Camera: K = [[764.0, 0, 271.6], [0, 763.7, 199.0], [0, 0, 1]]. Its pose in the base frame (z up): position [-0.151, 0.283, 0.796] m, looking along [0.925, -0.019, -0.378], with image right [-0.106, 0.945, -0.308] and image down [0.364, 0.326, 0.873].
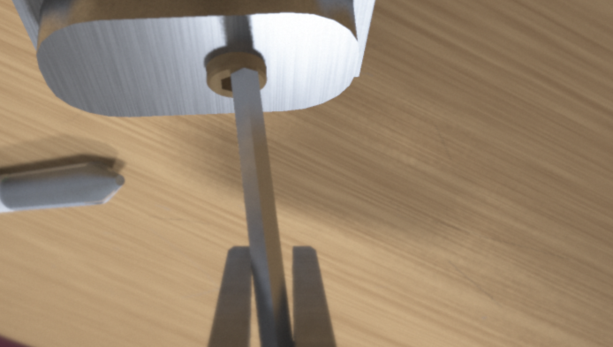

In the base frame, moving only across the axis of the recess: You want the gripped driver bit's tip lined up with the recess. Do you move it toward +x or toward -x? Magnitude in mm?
+x, 2.4 mm

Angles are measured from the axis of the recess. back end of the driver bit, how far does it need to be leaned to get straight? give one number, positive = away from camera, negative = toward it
+8°

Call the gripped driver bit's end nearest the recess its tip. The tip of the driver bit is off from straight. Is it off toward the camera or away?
away

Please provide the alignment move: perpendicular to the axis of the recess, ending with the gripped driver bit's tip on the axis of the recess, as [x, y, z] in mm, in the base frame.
[2.4, -0.7, 0.4]

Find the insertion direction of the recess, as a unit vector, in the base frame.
[0.04, -0.36, -0.93]

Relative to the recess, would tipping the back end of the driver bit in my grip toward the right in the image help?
No

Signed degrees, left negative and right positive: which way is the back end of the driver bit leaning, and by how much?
+3°

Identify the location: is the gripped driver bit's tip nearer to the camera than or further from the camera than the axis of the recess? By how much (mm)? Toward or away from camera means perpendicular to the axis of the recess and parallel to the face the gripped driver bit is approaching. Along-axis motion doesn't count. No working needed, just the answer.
Nearer, 2.3 mm

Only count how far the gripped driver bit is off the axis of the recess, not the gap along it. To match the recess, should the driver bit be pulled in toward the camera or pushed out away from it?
Pushed out

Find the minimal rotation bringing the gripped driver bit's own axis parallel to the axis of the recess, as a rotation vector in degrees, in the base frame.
[3, 8, -3]

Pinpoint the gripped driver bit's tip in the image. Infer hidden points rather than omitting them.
(244, 76)

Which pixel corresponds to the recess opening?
(236, 83)

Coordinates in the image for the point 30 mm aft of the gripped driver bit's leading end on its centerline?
(269, 283)

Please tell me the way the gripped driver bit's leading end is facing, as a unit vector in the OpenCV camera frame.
[-0.11, -0.85, 0.51]

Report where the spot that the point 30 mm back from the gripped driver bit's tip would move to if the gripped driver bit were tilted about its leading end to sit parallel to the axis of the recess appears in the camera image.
(254, 297)

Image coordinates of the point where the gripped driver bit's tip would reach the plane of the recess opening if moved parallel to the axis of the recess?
(244, 74)
